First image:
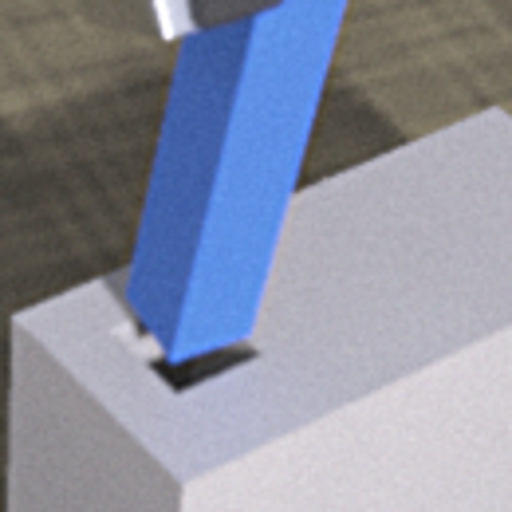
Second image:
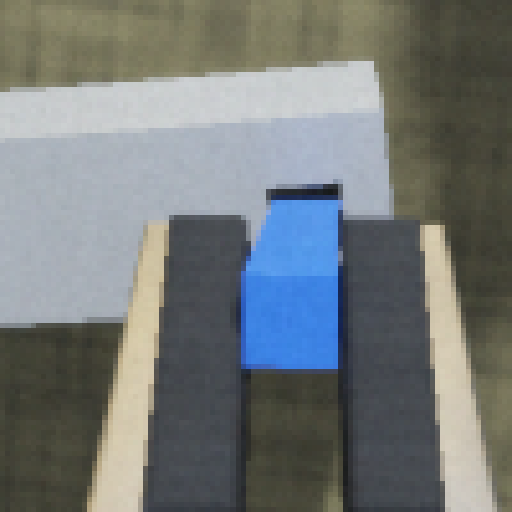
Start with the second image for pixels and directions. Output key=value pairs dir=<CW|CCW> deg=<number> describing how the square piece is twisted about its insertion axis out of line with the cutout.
dir=CW deg=6
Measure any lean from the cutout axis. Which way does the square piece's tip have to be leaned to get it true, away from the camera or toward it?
Toward
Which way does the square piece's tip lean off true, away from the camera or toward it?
Away
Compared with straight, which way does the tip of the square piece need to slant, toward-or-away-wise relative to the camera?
Toward the camera
